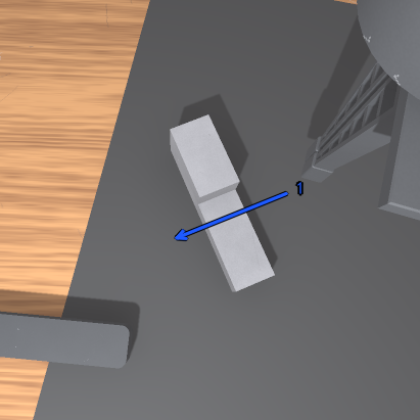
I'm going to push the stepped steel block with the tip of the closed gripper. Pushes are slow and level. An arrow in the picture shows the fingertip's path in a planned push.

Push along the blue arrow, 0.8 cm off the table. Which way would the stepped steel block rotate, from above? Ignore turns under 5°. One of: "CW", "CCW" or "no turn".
CW
